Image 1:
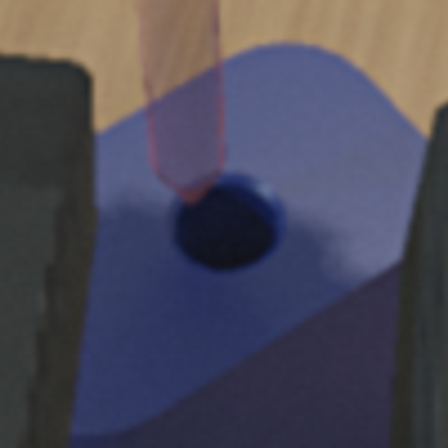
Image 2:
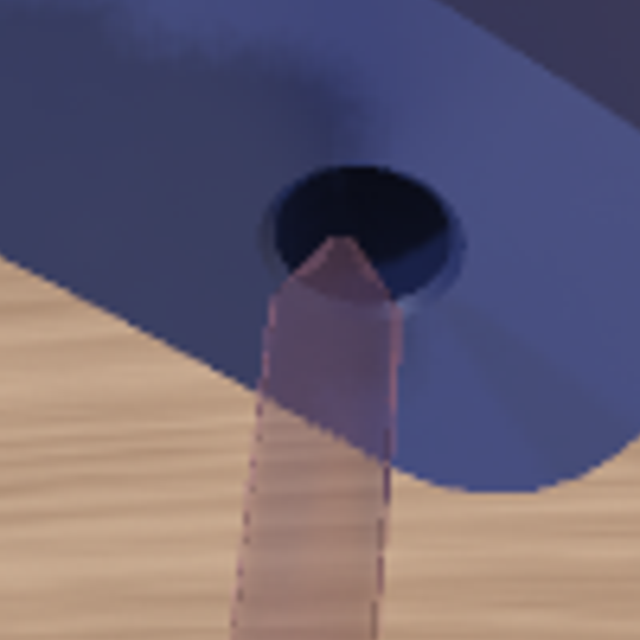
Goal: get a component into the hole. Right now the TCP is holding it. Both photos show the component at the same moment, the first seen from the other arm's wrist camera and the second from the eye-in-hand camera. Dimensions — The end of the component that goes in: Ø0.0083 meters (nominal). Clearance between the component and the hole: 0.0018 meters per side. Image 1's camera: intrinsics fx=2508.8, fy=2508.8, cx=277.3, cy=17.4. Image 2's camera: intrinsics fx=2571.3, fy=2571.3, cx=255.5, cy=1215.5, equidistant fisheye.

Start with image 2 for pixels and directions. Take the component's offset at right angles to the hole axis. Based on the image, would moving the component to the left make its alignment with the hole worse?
Yes
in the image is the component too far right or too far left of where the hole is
too far left
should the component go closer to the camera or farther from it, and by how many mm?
farther from the camera, 3.7 mm
